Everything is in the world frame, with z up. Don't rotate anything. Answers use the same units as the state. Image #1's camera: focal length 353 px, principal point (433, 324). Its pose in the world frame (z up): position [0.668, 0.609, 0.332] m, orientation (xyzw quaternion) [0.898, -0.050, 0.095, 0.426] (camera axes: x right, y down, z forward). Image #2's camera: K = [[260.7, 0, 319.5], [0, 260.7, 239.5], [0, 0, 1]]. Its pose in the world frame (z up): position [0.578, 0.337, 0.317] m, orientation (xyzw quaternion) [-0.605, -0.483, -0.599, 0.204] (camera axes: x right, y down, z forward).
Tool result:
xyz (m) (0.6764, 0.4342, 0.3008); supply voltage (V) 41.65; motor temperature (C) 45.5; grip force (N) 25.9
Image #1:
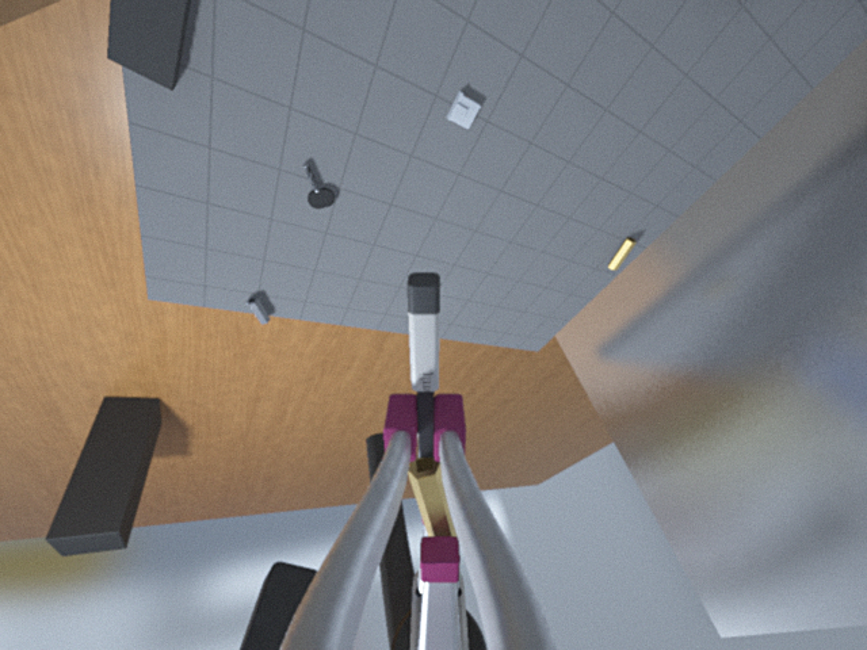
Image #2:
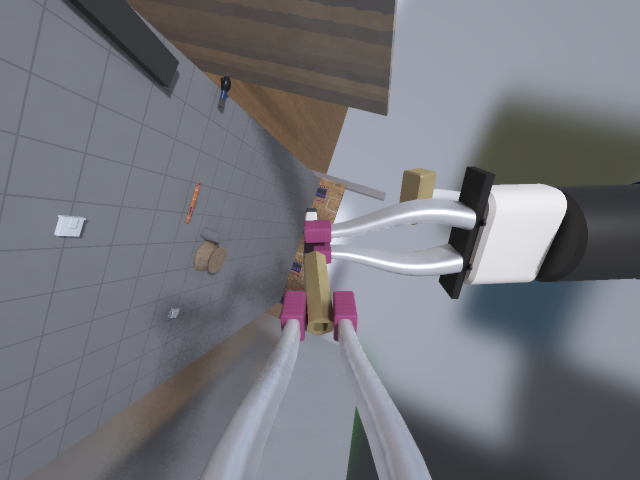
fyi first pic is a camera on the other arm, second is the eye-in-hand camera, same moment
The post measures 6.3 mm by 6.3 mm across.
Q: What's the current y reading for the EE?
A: 0.4342 m
